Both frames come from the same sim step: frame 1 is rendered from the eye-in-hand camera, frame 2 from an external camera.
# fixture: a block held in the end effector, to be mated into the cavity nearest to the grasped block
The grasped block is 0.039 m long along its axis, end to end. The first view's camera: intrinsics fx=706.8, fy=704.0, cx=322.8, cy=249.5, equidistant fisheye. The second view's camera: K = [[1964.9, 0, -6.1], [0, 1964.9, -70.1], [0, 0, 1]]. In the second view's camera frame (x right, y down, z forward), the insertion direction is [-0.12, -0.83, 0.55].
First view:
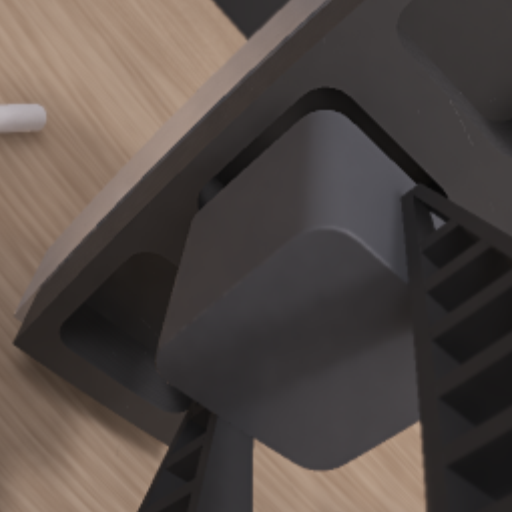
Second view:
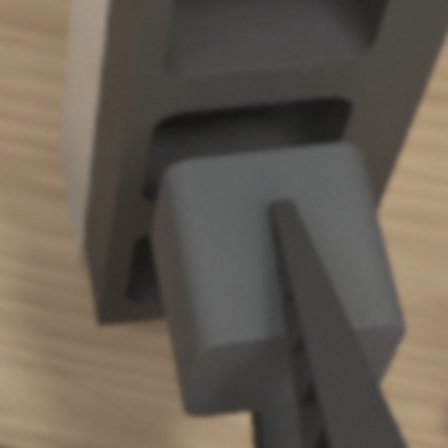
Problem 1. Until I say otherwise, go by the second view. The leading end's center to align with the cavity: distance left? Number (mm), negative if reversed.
-0.3
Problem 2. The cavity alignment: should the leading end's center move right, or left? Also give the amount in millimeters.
0.3 mm right
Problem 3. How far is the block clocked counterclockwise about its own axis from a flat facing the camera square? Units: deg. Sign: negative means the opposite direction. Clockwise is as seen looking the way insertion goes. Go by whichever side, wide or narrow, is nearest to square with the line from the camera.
-12.1
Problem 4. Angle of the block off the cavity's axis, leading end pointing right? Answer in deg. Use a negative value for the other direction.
-0.2
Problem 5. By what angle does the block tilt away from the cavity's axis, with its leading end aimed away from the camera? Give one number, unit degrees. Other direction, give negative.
-0.1
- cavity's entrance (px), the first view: (323, 205)
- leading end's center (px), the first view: (322, 231)
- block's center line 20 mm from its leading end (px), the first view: (322, 294)
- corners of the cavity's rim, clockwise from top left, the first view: (184, 203), (326, 74), (462, 208), (321, 313)
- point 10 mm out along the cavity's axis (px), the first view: (323, 231)
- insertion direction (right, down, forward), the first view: [0.00, -0.57, 0.82]
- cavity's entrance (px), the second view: (244, 151)
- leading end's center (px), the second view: (252, 195)
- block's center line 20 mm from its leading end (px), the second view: (272, 284)
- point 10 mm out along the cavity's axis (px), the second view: (254, 194)
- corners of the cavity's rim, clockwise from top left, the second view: (154, 114), (358, 93), (327, 185), (139, 205)
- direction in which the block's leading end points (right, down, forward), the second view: [-0.13, -0.83, 0.55]
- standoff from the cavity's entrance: 10.2 mm
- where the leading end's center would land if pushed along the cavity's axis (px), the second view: (243, 151)
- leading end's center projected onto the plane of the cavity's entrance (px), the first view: (322, 205)
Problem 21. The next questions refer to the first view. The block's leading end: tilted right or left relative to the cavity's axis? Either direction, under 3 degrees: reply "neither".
neither
